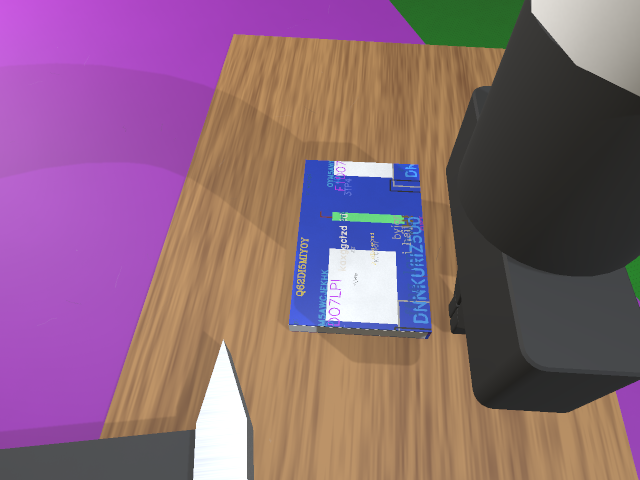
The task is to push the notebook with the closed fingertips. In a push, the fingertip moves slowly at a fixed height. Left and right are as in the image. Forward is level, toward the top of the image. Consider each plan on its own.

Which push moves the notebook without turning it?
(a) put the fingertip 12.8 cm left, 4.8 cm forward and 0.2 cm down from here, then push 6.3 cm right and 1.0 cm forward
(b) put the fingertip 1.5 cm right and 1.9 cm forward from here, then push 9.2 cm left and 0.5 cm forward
(a)

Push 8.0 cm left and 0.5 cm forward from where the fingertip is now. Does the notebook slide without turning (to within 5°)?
No.

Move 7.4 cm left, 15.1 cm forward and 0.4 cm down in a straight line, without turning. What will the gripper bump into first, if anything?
The notebook

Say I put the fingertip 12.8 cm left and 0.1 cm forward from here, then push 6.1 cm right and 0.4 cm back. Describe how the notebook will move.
It slides, and turns counterclockwise by about 25° (seen from above).

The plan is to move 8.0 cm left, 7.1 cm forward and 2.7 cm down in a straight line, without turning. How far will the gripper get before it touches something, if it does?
About 1.8 cm

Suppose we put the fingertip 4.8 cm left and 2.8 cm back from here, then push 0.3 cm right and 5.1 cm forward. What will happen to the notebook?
It slides, and turns counterclockwise by about 5° (seen from above).

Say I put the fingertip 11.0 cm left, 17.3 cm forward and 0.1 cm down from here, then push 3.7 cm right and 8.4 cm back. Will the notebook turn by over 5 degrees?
No

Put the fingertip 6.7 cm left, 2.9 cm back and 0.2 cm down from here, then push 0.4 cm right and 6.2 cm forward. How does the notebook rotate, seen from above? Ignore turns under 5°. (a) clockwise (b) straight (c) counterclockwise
b

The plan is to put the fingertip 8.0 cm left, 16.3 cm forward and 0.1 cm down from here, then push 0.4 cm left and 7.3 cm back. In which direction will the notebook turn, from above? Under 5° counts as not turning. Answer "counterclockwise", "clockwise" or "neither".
counterclockwise

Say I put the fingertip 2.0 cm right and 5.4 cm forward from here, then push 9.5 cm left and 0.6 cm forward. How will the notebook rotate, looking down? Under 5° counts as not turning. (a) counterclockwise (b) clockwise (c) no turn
c

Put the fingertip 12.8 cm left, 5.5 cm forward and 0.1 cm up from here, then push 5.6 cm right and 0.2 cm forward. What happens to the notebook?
It slides along with almost no turn.

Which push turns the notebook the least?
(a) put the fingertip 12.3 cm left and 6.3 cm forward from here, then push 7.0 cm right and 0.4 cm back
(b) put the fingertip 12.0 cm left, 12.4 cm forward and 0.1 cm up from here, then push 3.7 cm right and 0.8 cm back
(a)

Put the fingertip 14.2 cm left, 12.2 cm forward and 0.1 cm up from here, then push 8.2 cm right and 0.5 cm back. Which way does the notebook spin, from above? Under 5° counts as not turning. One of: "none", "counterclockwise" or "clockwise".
clockwise

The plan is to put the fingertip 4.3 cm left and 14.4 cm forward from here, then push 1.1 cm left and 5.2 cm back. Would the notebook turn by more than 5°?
No.
